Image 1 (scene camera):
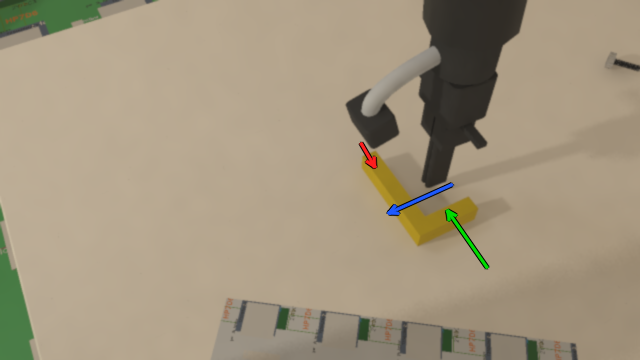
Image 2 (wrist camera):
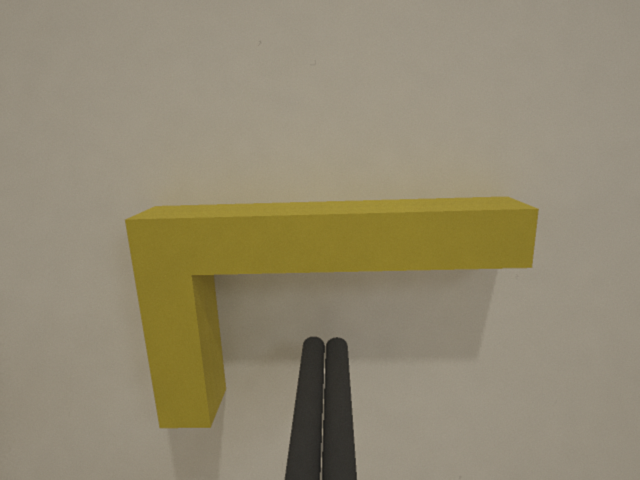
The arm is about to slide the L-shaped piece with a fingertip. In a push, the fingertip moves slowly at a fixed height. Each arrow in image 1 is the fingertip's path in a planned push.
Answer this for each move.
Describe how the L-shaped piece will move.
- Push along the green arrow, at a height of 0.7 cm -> It slides, and turns counterclockwise by about 10° (seen from above).
